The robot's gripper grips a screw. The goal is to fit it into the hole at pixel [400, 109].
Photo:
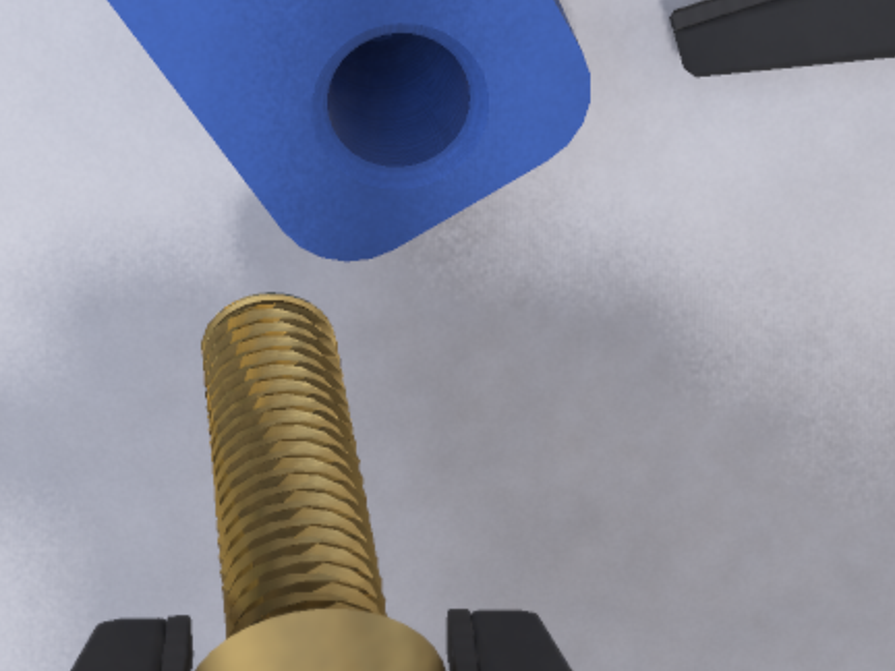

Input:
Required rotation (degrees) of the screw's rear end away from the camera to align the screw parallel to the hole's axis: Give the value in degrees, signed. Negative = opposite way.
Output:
-4

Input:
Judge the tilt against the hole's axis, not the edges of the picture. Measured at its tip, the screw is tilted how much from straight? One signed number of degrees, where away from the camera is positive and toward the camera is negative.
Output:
-4°

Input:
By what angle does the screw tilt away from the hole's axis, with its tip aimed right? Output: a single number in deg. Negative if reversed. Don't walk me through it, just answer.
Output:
-1

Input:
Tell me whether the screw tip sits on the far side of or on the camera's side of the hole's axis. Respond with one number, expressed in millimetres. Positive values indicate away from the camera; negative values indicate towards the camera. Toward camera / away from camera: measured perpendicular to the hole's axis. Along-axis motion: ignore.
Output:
17.9

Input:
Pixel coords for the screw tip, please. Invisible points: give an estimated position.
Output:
(269, 344)

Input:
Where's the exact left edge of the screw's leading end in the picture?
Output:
(207, 354)

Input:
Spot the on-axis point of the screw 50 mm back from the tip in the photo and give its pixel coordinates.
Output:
(312, 665)

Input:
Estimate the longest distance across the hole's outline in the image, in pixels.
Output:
144 px

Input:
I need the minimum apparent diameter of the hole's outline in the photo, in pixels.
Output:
133 px

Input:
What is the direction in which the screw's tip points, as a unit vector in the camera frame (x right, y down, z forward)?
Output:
[-0.17, -0.70, 0.69]

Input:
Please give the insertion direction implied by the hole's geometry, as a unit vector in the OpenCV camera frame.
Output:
[-0.15, -0.65, 0.75]

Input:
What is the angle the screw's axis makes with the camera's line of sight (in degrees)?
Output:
38 degrees

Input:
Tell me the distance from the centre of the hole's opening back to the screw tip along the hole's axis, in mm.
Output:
17.6 mm

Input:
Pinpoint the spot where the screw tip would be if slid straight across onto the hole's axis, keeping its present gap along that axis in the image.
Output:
(418, 181)

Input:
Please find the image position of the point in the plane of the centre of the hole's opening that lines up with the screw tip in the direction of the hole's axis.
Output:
(261, 265)

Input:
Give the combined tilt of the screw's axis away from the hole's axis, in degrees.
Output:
5 degrees
